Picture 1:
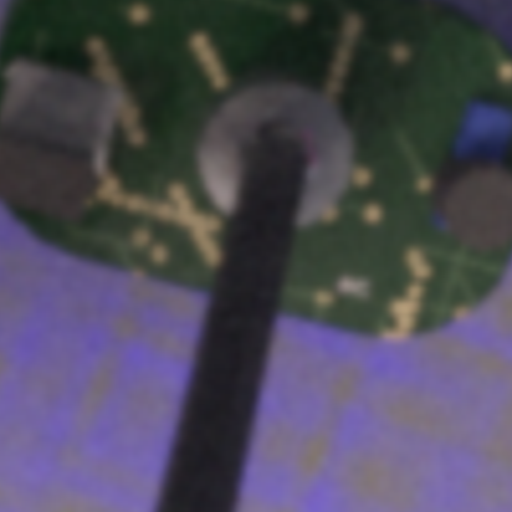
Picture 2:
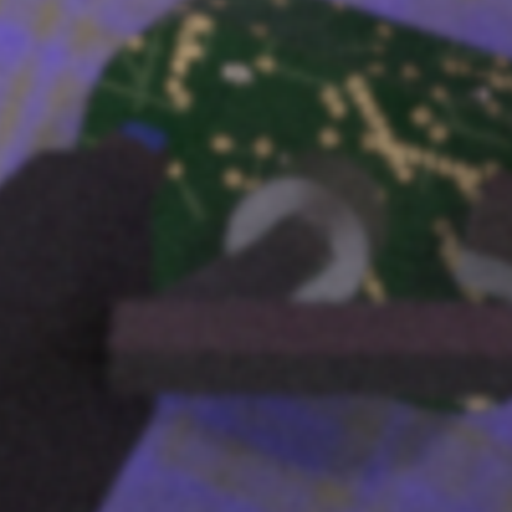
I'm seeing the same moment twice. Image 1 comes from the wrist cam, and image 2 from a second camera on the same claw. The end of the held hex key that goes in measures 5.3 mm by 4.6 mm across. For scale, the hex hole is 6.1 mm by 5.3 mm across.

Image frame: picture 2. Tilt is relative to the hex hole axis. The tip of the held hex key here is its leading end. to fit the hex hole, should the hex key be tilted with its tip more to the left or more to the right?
right
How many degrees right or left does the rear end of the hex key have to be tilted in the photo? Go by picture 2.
12° left.
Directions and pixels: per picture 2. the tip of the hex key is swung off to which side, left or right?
left
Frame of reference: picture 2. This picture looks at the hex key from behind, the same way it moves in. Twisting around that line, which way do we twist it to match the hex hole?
Clockwise.
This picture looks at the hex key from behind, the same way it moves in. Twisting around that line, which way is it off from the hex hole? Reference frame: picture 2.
Counterclockwise.
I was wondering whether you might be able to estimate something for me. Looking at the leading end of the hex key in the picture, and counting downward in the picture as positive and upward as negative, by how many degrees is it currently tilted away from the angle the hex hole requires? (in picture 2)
+18°
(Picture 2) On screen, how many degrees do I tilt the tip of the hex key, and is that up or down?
18°, up
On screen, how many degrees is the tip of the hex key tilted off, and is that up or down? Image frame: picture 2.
18°, down
